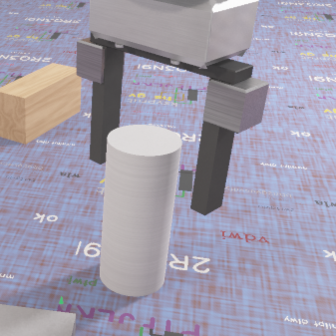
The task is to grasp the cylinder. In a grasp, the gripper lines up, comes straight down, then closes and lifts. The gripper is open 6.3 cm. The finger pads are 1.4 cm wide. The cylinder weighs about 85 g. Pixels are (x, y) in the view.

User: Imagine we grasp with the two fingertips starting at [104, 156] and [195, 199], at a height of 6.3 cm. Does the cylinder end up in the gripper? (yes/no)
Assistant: yes
